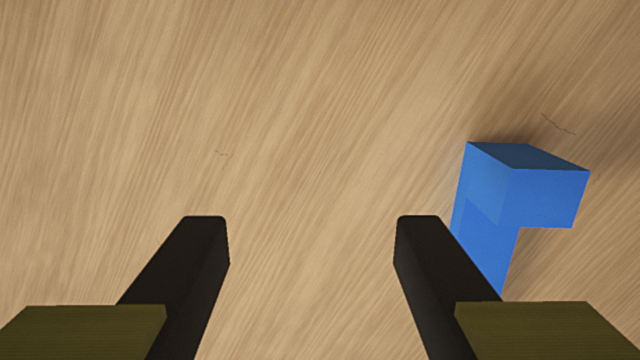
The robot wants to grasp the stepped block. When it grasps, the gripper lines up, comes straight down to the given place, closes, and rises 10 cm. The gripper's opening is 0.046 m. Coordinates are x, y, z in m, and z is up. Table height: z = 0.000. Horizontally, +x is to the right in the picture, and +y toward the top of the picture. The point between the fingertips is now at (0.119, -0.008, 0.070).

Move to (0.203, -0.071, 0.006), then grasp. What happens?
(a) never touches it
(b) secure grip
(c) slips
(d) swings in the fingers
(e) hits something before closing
b
